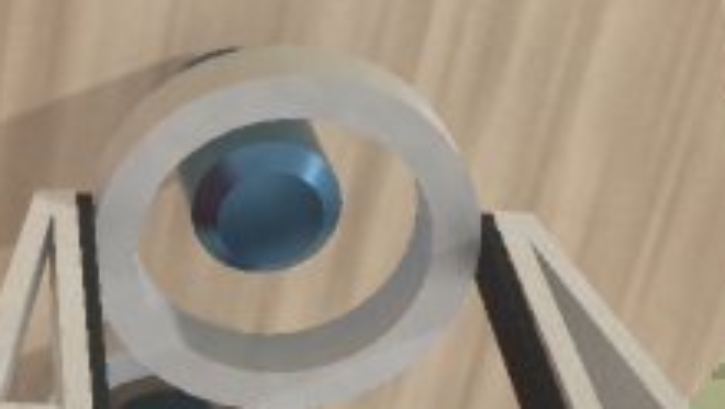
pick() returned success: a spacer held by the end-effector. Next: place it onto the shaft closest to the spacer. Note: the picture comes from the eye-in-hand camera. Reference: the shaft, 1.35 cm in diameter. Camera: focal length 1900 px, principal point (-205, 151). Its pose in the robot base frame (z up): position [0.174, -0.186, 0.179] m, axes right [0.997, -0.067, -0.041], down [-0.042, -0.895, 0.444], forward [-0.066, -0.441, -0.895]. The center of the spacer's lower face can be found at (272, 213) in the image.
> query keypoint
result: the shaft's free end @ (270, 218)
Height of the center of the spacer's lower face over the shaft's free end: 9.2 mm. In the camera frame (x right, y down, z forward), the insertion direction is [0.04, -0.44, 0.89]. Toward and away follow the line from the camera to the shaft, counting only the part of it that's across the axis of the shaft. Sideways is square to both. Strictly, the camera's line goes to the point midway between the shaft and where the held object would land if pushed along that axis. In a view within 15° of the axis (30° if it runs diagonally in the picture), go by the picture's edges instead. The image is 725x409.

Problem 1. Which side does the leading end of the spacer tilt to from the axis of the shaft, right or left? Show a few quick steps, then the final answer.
Leading end at (272, 213)
10 mm back along its center line: (290, 272)
If it were straight, that would be at (295, 273)
The difference has a component of 4.3 px left
At about 12.88 px/mm, that's 4.3 / 12.88 = 0.3 mm
Its rear end leans asin(0.3 / 10) = 2° that way, so its leading end points right
Answer: Right
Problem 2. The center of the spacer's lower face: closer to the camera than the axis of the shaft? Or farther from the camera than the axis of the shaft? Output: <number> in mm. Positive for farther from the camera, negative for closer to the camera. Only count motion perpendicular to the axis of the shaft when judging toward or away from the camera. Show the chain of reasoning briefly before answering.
Leading end at (272, 213), shaft at (270, 218)
Gap along the axis ≈ 9.2 mm
Pushed straight on, it lands at (253, 164)
Its miss has a component of 56.8 px closer to the camera
Scale that way ≈ 9.81 px/mm
Offset = 56.8 / 9.81 = 5.8 mm
Answer: -5.8
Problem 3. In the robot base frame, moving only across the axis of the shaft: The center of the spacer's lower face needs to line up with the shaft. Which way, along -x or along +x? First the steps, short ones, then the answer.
Move right ≈ -0.3 mm, along [0.94, 0.35, 0.00]
Move farther from the camera ≈ 5.8 mm, along [0.35, -0.94, 0.00]
x: -0.3 × 0.94 + 5.8 × 0.35 = 1.7 mm
Answer: +x
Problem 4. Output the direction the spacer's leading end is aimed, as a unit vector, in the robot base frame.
[0.04, -0.01, -1.00]
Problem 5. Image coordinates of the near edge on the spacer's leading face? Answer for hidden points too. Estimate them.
(212, 56)
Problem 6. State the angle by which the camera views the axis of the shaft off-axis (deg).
30 degrees
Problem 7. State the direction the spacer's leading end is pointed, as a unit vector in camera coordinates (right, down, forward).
[0.08, -0.44, 0.90]
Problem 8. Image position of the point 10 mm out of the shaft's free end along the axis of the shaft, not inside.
(291, 274)
